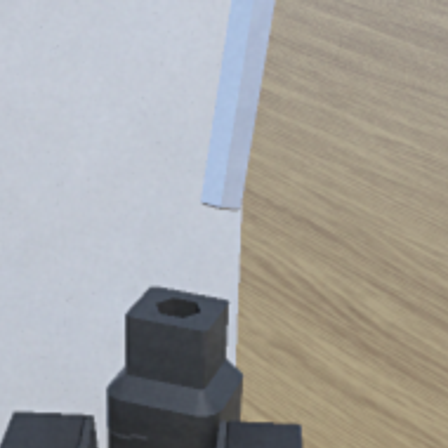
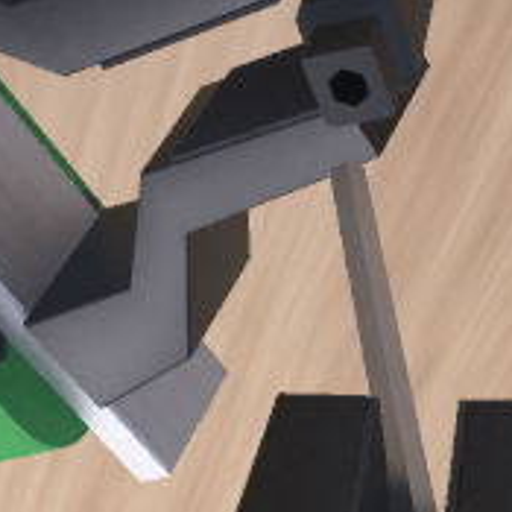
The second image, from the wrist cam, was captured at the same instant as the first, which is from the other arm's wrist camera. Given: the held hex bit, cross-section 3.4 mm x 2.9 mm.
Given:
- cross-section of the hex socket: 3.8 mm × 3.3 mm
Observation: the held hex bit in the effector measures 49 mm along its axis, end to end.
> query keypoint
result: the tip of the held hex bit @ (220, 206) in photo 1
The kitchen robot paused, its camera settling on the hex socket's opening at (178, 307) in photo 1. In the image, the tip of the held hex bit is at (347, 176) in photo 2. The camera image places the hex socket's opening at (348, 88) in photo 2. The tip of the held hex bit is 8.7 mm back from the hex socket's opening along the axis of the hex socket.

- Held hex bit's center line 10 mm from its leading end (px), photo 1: (242, 63)
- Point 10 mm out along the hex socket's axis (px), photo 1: (181, 182)
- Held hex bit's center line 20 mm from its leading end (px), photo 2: (377, 325)
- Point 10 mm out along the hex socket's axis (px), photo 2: (332, 154)
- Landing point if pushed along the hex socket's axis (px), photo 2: (361, 118)
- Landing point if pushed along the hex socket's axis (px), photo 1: (214, 314)

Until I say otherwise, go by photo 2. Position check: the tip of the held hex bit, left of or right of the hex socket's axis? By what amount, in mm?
2 mm right

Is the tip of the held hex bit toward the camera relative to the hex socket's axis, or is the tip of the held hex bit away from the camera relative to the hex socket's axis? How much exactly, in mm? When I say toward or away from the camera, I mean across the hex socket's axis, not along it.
3 mm away

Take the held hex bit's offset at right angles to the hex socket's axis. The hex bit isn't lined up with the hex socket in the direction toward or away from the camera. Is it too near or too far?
Too far

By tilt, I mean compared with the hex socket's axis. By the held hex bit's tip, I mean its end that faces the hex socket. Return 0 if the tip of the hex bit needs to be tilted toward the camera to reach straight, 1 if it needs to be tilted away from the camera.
0

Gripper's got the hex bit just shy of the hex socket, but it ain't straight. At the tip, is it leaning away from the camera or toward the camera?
Away

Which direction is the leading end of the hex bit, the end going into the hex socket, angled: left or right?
left
